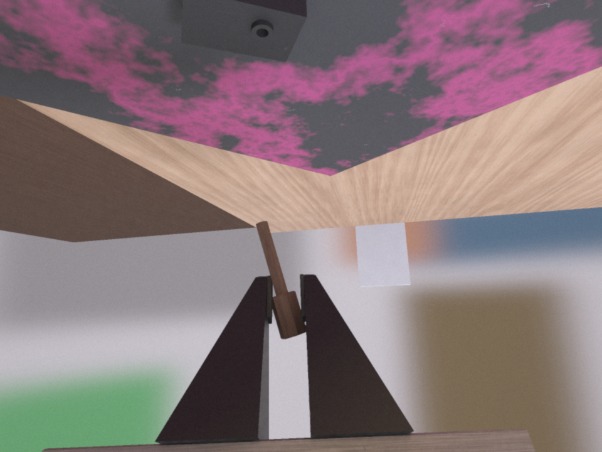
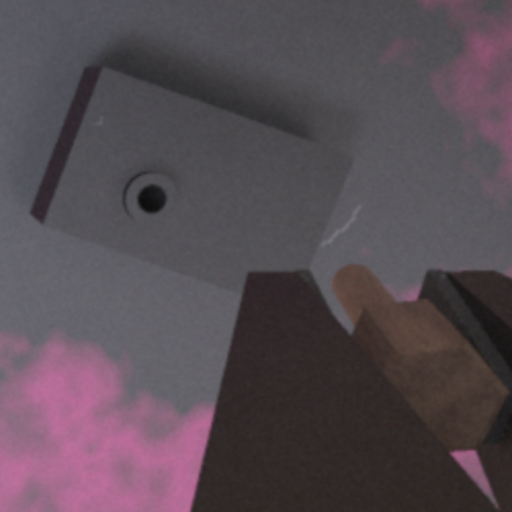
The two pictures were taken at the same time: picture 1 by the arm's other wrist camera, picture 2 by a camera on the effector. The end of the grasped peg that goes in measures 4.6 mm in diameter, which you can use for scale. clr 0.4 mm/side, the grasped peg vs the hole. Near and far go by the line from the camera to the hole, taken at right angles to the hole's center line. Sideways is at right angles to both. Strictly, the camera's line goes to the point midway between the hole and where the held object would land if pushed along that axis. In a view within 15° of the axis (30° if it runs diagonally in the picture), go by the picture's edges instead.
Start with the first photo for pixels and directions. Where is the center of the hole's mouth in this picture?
[262, 32]

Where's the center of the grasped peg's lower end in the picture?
[261, 223]

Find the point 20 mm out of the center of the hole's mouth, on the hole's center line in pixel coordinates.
[263, 75]

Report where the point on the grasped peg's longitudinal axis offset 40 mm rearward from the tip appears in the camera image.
[291, 327]

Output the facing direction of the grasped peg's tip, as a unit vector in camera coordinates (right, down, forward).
[-0.29, -0.93, 0.21]

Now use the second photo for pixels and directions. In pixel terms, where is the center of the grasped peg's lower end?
[354, 284]

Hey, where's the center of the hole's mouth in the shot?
[151, 199]

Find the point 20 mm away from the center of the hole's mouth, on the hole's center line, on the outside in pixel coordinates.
[182, 213]

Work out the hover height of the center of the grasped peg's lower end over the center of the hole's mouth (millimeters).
82.3 mm

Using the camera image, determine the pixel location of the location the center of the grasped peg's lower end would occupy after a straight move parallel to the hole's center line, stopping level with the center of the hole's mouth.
[162, 199]

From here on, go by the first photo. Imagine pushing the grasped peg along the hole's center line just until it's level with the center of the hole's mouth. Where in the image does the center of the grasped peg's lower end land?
[257, 33]

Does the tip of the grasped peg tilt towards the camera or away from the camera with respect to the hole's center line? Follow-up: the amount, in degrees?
away, 3°

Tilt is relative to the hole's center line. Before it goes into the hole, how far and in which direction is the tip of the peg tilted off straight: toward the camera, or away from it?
3° away from the camera

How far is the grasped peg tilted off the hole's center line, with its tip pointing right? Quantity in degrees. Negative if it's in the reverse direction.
-15

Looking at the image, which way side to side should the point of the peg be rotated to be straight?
Right

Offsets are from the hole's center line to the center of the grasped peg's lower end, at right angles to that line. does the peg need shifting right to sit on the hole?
yes

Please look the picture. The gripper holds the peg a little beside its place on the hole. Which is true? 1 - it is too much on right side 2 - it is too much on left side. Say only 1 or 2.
2

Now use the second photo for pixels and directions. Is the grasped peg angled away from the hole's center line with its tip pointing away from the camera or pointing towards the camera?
away

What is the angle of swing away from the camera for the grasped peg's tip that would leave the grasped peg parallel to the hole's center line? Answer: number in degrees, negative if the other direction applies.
-13
